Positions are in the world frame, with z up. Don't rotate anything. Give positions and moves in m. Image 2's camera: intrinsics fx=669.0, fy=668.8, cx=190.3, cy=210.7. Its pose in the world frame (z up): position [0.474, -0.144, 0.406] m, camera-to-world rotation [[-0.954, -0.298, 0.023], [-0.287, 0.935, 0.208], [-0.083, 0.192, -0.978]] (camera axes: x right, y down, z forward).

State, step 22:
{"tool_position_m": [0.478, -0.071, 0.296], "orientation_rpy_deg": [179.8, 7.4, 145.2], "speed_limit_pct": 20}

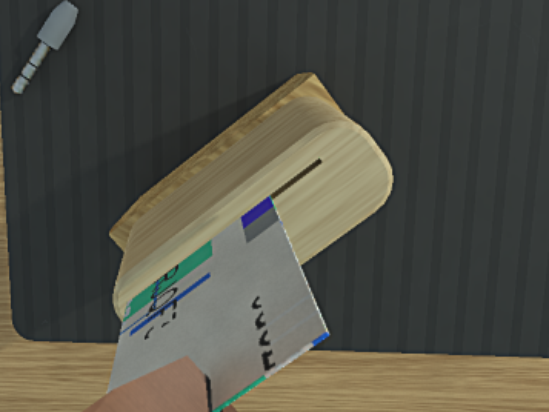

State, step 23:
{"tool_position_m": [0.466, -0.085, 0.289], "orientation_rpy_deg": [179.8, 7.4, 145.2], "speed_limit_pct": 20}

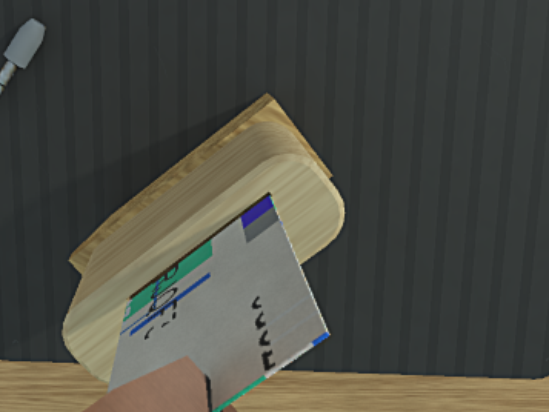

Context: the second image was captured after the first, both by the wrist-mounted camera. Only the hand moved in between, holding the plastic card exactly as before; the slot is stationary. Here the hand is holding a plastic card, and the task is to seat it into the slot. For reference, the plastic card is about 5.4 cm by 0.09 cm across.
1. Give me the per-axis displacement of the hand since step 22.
[-0.012, -0.014, -0.007]
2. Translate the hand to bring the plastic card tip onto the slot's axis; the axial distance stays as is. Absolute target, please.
[0.466, -0.085, 0.289]
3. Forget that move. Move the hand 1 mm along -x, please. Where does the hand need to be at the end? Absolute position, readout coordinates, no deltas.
[0.465, -0.085, 0.289]
